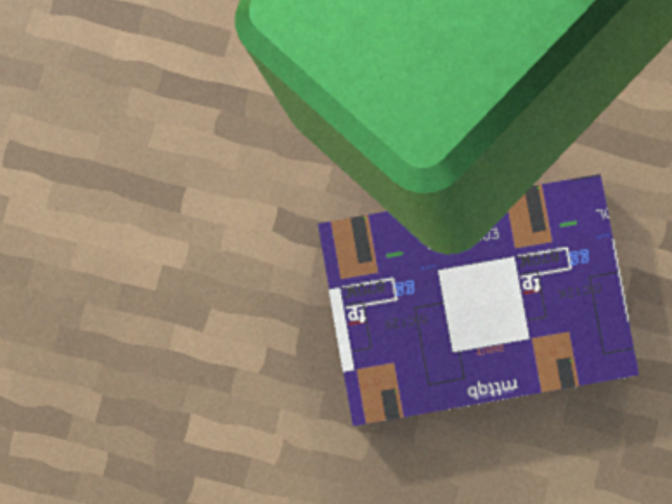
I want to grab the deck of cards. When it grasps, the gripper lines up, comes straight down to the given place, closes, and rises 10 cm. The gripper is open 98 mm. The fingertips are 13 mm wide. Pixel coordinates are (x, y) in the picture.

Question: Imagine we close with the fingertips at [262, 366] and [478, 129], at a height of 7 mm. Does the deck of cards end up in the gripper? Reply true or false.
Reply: false
